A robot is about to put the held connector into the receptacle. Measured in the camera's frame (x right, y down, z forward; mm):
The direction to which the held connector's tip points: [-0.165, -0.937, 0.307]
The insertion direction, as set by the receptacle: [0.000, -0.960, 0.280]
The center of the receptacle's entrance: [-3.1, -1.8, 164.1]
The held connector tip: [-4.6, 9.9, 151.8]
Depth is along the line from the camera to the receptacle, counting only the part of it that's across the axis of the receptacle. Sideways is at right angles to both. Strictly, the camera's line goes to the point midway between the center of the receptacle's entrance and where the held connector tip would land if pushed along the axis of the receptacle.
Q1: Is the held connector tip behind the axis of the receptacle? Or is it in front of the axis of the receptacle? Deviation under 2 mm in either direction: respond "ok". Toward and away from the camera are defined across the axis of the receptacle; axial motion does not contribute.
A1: In front
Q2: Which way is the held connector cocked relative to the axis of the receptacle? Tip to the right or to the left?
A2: Left
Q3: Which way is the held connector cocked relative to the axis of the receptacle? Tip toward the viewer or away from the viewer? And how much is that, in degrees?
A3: 2.1 deg away
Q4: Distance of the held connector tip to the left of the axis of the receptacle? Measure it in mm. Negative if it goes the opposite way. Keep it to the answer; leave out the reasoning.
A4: 1.7
